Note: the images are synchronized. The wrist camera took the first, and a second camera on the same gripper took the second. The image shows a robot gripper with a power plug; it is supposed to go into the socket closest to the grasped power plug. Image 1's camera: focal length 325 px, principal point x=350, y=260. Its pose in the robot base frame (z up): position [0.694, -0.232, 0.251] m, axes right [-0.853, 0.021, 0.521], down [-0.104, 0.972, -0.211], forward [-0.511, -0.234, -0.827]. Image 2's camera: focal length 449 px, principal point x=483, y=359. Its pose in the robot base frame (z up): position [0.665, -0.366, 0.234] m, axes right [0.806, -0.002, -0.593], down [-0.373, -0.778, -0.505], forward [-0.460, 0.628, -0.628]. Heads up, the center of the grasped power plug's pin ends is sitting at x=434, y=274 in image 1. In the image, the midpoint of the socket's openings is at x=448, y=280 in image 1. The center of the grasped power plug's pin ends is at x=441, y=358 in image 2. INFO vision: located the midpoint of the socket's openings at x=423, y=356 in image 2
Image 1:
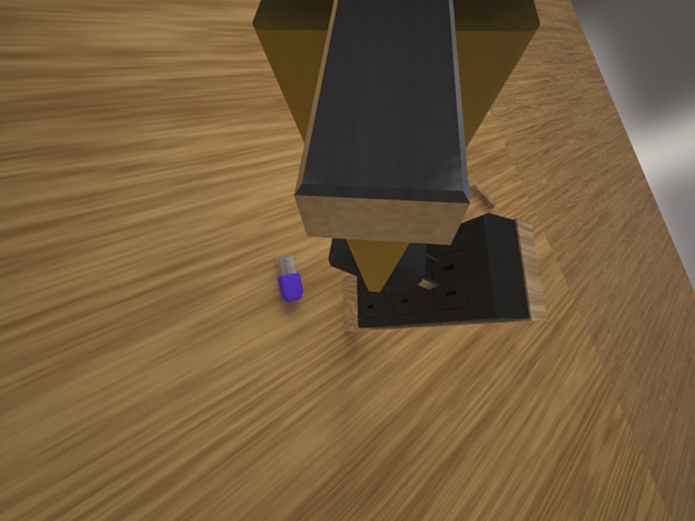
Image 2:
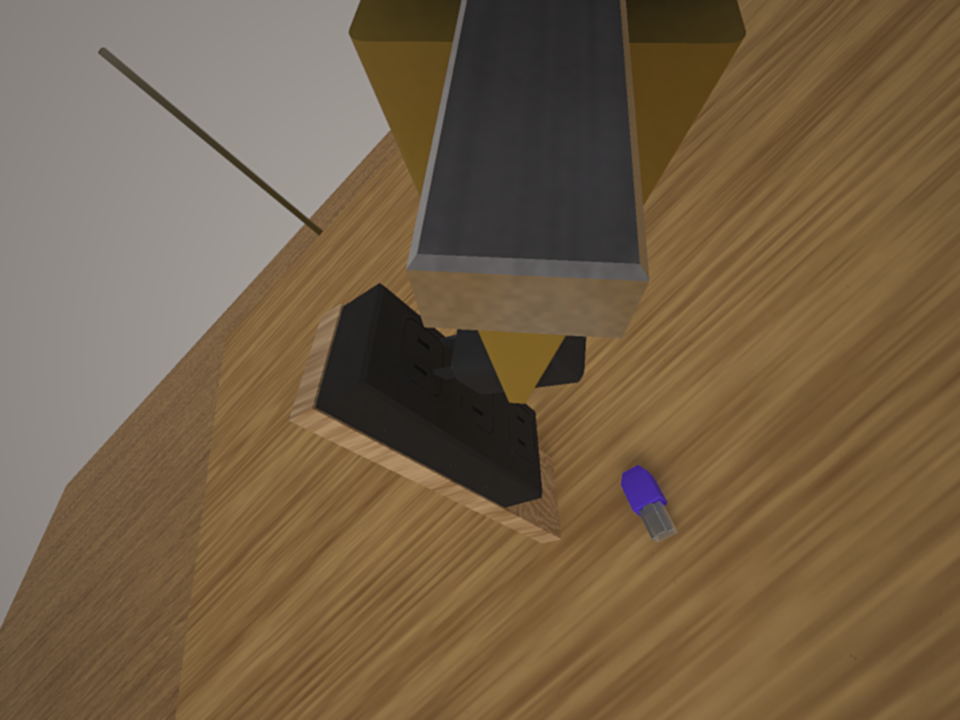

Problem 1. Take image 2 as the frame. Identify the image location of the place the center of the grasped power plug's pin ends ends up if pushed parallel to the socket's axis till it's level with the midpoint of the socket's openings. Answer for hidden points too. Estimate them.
x=427, y=365
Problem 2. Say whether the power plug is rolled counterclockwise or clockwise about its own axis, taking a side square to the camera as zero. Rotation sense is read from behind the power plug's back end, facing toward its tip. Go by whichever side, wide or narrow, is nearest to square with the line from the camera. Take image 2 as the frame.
clockwise
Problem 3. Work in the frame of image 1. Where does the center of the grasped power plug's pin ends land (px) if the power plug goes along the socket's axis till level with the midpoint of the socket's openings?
x=444, y=276
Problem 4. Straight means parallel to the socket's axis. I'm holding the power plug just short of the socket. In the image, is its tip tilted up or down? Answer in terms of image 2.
Up
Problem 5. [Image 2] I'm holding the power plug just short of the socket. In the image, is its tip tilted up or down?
Up
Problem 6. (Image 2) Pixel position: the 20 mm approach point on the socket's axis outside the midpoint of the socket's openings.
x=465, y=335
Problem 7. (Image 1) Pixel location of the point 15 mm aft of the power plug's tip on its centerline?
x=411, y=264
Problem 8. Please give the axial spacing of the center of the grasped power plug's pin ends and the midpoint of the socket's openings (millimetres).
6.9 mm
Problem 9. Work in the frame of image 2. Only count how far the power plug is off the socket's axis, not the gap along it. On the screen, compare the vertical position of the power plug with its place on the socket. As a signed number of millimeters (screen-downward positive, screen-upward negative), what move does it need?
-3.9 mm
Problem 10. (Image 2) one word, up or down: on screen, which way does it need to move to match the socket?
up
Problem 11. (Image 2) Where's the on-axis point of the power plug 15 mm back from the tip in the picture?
x=472, y=352
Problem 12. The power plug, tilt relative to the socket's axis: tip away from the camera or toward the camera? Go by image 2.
away
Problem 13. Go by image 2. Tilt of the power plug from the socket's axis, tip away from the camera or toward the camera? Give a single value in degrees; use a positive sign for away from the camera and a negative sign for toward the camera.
11
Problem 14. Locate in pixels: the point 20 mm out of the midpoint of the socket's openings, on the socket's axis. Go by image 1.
x=418, y=277
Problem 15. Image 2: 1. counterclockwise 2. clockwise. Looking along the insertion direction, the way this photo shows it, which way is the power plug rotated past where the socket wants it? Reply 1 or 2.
1
